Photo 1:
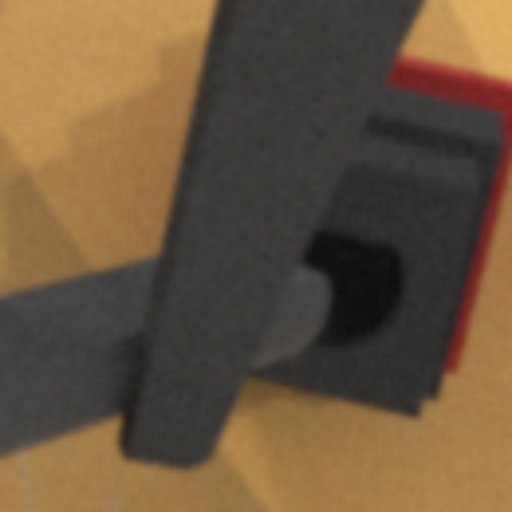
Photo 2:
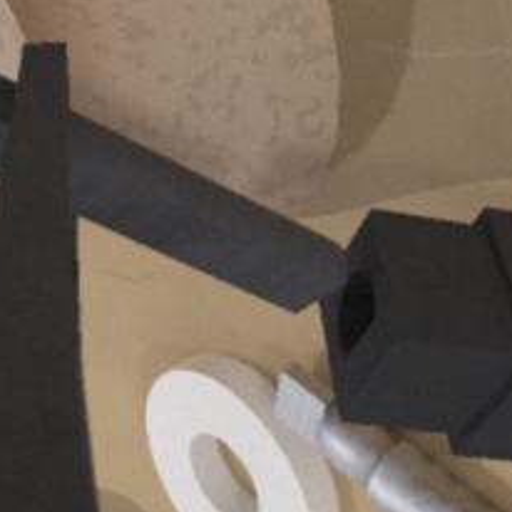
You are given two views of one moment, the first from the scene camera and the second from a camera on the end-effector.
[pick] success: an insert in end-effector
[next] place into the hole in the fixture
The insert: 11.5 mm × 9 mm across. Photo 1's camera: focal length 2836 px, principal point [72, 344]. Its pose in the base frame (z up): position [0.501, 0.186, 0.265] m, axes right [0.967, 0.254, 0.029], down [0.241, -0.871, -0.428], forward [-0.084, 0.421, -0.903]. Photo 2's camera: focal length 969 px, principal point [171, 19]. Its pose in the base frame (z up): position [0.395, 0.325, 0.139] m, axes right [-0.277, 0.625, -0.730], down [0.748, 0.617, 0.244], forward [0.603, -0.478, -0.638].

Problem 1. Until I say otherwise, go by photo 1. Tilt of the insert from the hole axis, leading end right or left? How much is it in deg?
20° right
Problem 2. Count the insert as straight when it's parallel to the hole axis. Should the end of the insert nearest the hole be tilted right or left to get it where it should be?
left
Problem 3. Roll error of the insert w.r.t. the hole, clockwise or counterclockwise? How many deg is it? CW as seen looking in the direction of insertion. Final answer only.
4° clockwise
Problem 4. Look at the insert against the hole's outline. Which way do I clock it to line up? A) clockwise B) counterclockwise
B
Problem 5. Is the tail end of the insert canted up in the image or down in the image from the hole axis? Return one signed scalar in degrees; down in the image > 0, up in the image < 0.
-2
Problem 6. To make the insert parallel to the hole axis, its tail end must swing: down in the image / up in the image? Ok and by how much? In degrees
2° down
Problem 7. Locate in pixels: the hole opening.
[331, 277]
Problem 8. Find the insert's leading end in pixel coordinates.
[271, 290]
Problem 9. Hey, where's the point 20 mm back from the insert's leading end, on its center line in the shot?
[169, 322]
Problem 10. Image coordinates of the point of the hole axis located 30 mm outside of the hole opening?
[313, 347]
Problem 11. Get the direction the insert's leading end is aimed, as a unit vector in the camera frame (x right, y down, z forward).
[0.47, -0.14, 0.87]
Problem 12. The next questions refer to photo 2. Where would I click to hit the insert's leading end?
[321, 281]
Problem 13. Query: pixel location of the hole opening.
[354, 313]
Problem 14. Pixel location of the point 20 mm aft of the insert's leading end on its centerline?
[205, 226]
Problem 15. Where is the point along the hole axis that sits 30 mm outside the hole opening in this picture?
[147, 284]
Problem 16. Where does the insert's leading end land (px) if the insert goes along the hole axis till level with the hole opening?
[365, 287]
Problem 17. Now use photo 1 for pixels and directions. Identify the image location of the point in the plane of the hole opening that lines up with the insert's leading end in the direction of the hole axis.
[276, 277]
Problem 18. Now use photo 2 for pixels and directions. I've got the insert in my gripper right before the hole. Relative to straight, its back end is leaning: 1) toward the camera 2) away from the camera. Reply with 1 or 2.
1
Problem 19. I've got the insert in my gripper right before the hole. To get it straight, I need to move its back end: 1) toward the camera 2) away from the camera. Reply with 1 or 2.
2
